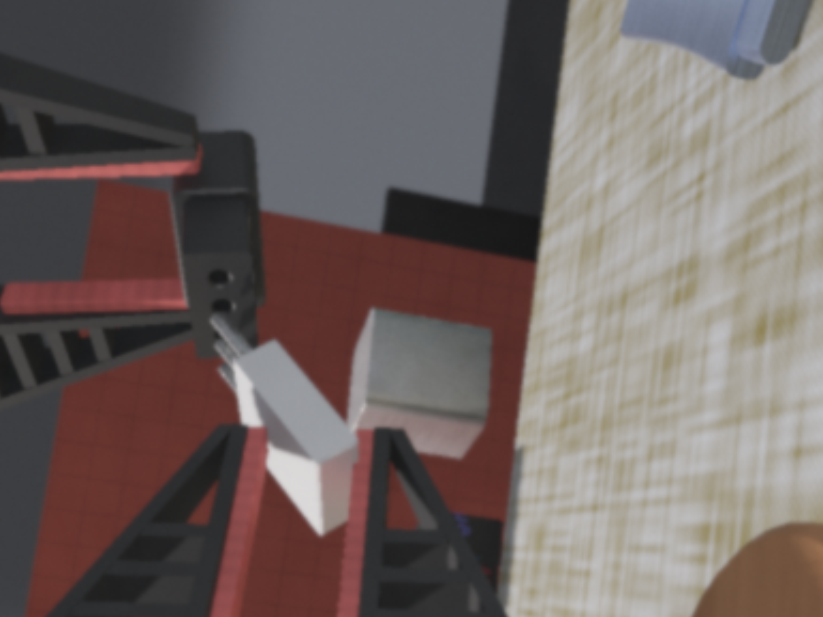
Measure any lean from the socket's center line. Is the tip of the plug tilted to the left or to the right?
The tip is tilted to the left.

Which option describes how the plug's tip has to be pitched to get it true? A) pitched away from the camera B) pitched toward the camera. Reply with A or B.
A

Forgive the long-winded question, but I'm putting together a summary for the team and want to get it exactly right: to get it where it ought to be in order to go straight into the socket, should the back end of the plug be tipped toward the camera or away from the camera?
Toward

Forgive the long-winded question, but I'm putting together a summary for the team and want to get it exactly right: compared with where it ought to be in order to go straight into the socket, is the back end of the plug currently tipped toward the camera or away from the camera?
Away

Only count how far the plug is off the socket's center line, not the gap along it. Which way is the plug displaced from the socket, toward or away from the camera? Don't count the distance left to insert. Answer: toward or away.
away

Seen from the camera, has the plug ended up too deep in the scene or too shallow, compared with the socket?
Too deep
